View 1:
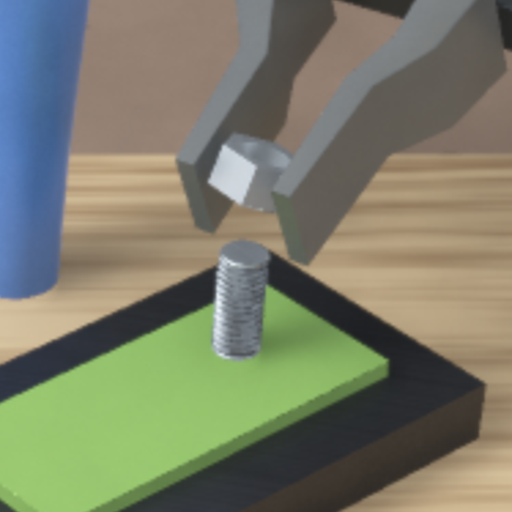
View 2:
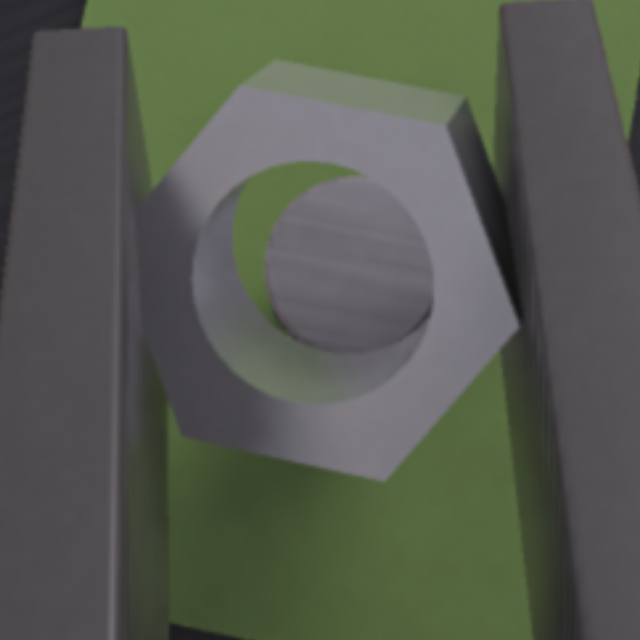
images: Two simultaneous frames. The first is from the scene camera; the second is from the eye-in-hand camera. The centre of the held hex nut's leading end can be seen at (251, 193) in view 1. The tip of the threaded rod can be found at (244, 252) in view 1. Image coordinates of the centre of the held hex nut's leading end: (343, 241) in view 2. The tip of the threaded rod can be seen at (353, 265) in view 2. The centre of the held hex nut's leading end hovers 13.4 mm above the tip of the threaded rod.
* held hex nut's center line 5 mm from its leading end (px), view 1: (260, 171)
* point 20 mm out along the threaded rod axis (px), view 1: (253, 165)
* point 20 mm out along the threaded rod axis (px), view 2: (337, 220)
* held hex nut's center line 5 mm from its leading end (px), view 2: (325, 265)
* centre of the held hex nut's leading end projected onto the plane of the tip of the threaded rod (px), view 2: (353, 269)
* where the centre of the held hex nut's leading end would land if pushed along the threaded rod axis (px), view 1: (245, 252)
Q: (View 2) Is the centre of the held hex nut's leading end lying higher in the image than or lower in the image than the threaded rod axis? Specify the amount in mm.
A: lower, 0.2 mm
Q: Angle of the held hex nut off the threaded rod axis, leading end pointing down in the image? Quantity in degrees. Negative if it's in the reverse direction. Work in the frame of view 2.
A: -19
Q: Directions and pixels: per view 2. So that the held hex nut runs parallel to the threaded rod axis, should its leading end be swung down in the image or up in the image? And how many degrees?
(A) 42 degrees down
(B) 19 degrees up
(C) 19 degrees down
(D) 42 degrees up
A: C
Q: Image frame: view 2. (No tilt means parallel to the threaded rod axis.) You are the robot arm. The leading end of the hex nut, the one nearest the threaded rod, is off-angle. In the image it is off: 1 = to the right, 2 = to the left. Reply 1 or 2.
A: 1
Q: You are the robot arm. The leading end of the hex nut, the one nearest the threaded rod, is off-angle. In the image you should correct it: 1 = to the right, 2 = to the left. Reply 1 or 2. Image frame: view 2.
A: 2
